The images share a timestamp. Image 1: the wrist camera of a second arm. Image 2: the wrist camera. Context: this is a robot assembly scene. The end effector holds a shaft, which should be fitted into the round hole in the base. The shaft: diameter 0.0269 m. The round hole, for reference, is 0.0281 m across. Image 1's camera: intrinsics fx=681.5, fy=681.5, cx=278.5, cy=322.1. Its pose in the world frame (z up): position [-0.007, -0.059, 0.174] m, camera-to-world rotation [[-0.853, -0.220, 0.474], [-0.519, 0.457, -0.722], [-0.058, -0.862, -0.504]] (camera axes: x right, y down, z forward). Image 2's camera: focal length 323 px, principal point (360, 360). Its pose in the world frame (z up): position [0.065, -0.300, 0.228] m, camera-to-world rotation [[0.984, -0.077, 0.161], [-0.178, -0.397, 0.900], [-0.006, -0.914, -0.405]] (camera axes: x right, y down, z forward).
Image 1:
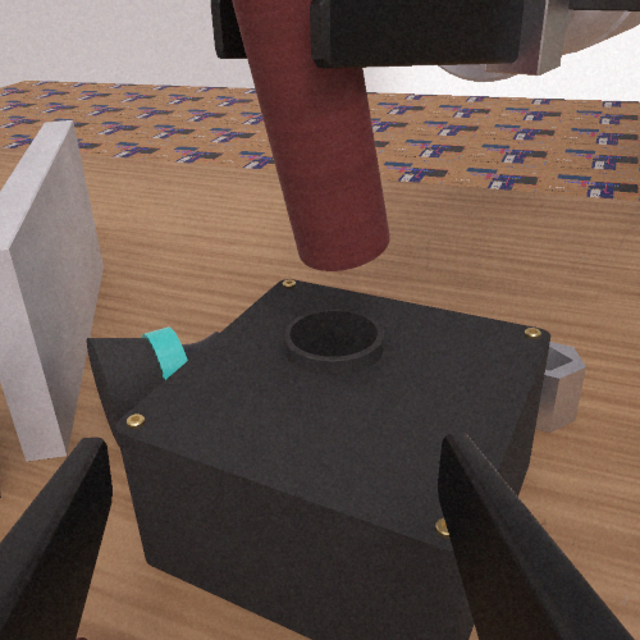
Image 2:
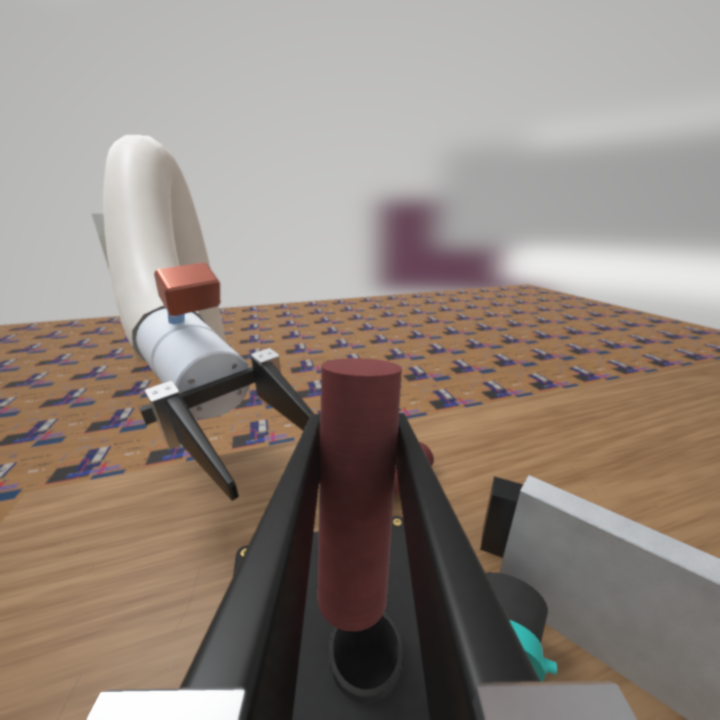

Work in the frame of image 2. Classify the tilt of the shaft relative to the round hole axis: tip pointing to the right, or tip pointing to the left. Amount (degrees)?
2.7 deg left
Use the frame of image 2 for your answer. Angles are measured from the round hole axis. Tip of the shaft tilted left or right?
Left
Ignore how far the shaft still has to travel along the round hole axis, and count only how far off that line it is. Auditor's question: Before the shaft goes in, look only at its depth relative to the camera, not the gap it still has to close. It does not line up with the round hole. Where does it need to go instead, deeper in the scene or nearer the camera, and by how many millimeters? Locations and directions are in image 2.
Nearer the camera, 1.1 mm
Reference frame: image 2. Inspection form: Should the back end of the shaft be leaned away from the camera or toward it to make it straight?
The back end should be leaned 12.5° toward the camera.
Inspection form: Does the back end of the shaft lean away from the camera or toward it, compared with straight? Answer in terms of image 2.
The back end leans 12.5° away from the camera.
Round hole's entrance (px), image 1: (333, 332)
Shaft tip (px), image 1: (343, 243)
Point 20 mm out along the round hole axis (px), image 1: (332, 276)
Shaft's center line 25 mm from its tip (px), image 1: (327, 166)
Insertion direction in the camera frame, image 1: [0.06, 0.86, 0.50]
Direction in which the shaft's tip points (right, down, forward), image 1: [0.23, 0.76, 0.60]
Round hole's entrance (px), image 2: (365, 645)
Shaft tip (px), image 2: (352, 596)
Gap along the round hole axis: 32.7 mm
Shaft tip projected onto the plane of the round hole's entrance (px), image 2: (353, 642)
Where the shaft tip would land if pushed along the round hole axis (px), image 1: (344, 339)
